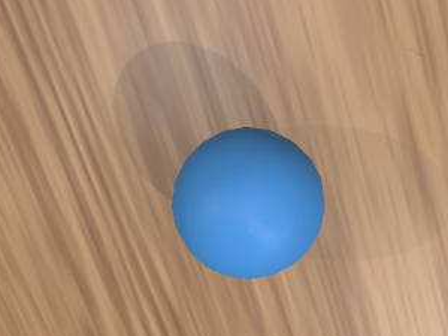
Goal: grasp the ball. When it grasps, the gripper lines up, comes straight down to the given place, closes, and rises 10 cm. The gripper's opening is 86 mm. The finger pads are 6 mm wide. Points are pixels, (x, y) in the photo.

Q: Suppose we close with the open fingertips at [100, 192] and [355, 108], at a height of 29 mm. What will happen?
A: It slips out as the fingers close.
